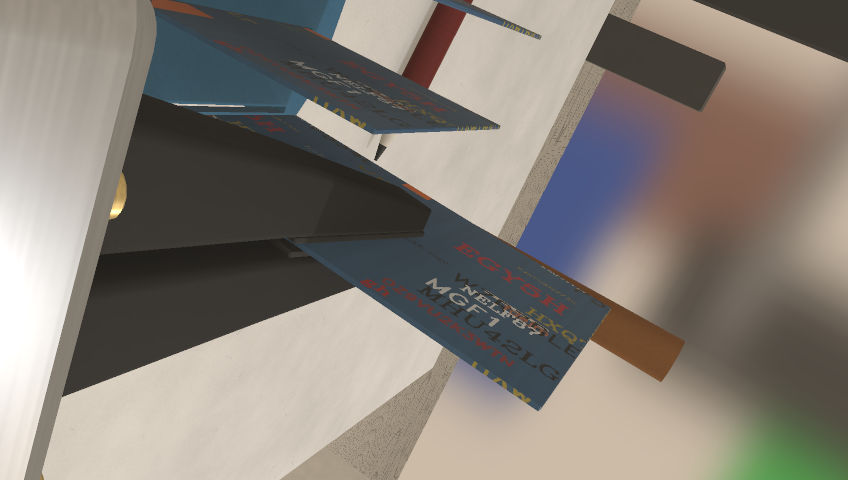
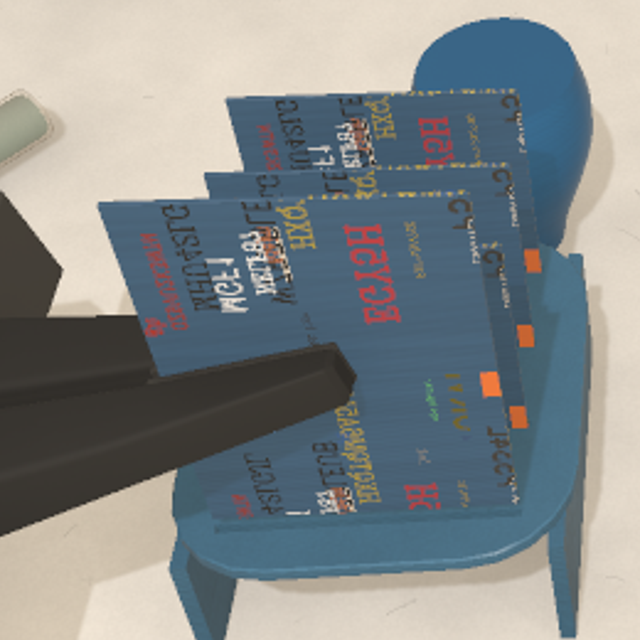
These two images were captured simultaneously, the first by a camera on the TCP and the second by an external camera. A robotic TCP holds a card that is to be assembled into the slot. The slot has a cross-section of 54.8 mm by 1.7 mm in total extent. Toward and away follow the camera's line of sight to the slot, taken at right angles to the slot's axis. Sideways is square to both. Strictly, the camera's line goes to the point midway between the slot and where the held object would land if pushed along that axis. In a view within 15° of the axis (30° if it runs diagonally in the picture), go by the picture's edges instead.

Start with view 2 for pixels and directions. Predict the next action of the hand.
Swing the card's rear end 2.2° farther from the camera, pivoting on its tip. Then guide it straight in.
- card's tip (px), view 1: [218, 116]
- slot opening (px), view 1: [205, 108]
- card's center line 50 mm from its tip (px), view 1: [413, 241]
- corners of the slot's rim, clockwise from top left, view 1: [98, 101], [284, 106], [282, 112], [95, 110]
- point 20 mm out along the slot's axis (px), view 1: [278, 150]
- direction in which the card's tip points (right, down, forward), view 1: [-0.81, -0.51, 0.29]
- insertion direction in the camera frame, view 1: [-0.82, -0.48, 0.31]
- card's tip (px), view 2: [367, 509]
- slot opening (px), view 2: [370, 520]
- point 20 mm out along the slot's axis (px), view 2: [353, 455]
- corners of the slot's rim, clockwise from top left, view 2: [220, 524], [518, 508], [518, 516], [218, 532]
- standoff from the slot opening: 3.6 mm
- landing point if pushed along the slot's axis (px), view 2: [370, 521]
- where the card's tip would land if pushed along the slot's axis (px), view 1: [205, 109]
